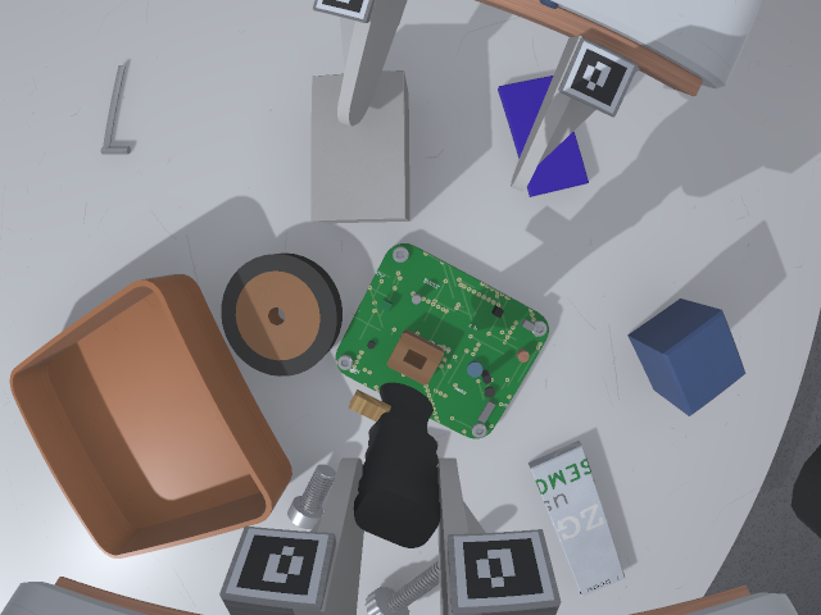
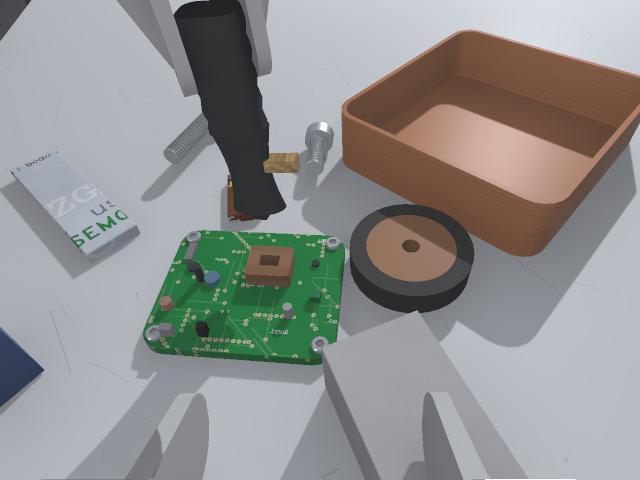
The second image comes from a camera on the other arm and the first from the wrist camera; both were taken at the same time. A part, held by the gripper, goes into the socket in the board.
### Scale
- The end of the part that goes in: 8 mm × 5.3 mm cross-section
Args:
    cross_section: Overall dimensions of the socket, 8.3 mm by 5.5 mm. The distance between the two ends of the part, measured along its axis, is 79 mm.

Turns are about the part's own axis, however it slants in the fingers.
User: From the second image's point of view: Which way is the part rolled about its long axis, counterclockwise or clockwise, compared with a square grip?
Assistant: Clockwise
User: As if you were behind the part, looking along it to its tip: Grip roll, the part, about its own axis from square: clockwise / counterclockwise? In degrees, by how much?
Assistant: Clockwise, 28.5°
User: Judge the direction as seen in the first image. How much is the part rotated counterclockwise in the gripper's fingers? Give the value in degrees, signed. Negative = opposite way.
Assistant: -28.5
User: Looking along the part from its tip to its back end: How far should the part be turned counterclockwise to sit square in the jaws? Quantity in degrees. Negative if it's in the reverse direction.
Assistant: -28.5
